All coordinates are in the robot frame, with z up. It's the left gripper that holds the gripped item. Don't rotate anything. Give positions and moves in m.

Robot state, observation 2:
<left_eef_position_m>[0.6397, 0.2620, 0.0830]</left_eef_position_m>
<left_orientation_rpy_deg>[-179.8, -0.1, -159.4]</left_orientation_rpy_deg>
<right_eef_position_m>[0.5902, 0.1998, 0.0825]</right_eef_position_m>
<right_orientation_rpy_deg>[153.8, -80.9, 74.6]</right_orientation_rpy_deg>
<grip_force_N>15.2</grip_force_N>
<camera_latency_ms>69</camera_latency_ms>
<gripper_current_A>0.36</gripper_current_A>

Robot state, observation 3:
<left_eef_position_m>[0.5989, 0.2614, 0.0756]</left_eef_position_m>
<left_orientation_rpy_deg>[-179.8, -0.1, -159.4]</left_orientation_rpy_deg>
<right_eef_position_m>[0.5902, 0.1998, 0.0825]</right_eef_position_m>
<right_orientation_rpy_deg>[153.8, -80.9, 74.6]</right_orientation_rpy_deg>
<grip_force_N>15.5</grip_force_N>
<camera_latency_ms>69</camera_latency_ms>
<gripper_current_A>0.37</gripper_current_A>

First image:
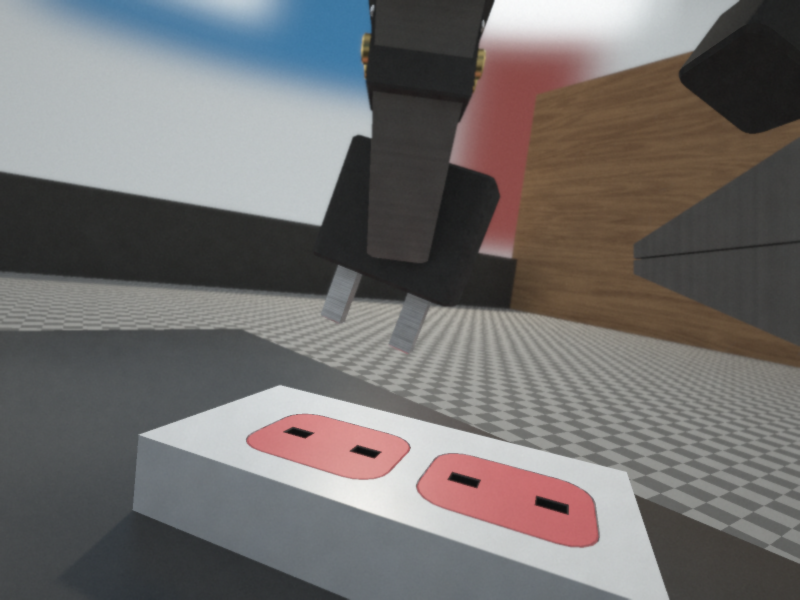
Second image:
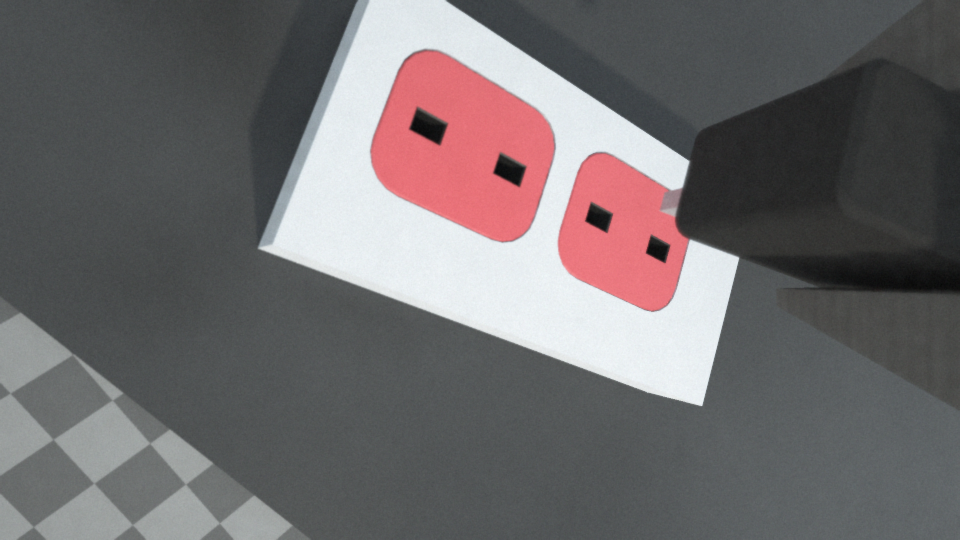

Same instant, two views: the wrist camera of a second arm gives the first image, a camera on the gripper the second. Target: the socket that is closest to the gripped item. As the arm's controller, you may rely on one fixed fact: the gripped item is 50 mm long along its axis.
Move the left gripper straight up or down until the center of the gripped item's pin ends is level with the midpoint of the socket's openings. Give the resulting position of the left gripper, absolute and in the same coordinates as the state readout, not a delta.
[0.5989, 0.2614, 0.0430]

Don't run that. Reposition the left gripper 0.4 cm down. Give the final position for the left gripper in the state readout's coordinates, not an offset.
[0.5989, 0.2614, 0.0716]

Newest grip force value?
15.5 N
